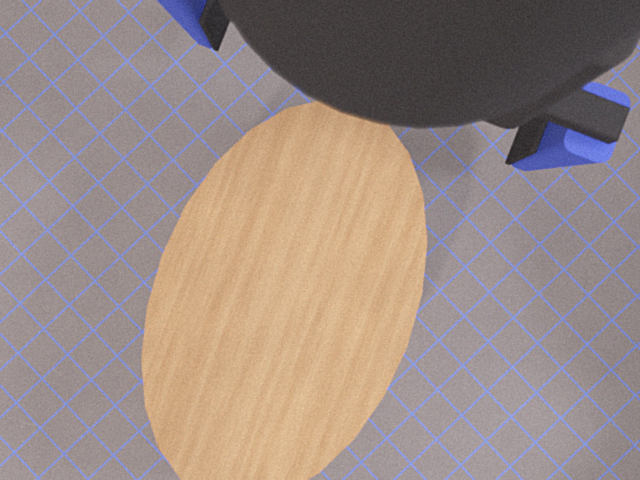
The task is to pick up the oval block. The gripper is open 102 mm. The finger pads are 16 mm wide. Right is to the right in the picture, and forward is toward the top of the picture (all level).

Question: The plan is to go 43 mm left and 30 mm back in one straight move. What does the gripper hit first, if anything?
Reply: The oval block
